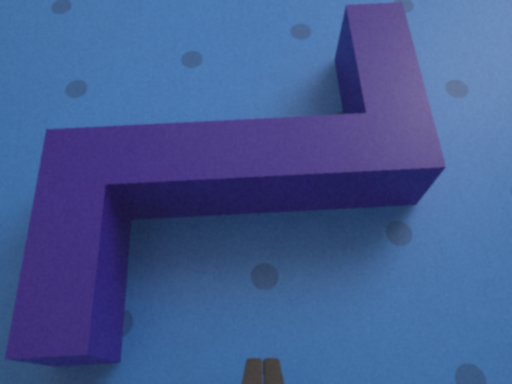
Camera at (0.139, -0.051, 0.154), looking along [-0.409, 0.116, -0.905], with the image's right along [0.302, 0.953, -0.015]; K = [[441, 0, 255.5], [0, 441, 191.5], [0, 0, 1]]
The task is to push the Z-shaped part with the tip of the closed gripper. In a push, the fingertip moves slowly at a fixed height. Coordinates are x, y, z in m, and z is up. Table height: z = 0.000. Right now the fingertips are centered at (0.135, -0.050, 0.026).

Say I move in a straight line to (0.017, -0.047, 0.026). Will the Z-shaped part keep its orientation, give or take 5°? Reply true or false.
false
